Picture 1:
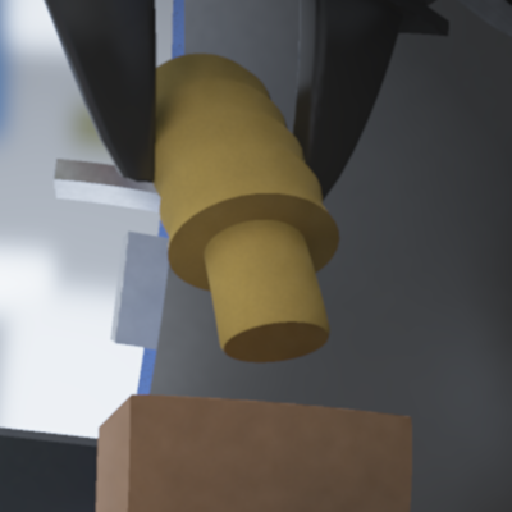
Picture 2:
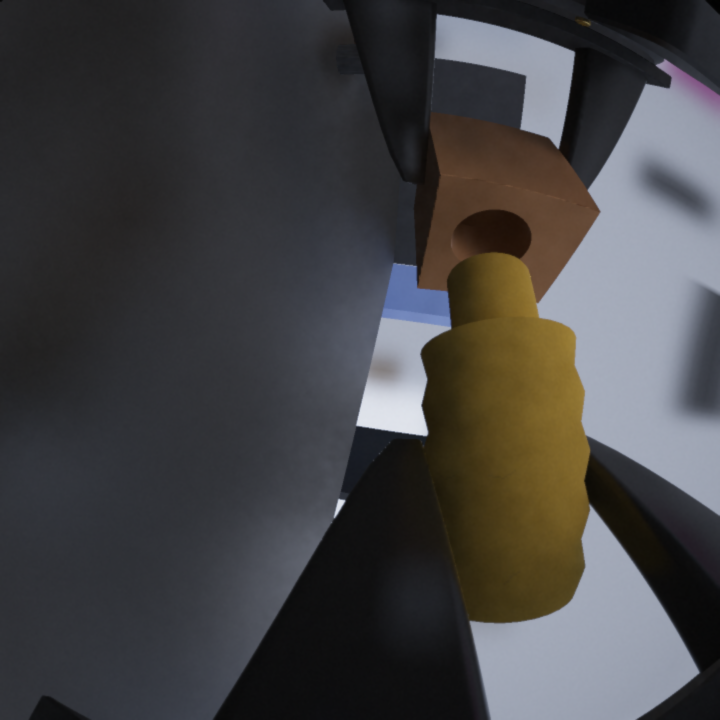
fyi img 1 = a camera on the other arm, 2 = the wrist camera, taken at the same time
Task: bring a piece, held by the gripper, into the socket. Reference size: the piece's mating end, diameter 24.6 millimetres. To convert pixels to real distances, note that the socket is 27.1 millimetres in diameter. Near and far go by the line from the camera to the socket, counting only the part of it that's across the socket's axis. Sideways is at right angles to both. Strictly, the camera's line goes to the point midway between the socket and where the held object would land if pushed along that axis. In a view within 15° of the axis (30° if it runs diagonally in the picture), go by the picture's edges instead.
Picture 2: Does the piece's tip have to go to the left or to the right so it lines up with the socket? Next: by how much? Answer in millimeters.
Right, 4 mm
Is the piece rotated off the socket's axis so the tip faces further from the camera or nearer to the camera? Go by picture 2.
Nearer
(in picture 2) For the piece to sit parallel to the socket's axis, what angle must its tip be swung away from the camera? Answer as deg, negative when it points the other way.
7
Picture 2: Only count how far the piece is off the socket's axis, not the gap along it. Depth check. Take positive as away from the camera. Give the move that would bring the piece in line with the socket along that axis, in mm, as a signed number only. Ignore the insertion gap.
+2
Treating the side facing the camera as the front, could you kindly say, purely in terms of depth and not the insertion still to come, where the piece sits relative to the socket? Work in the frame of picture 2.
In front of it
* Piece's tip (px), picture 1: (276, 344)
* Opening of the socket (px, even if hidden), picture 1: (262, 420)
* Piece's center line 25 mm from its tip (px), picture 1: (253, 246)
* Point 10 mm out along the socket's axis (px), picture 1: (260, 371)
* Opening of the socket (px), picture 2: (491, 241)
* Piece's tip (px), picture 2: (487, 277)
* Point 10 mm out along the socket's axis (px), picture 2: (497, 264)
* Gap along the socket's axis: 16 mm
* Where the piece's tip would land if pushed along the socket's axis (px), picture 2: (479, 239)
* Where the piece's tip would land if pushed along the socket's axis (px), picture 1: (280, 421)
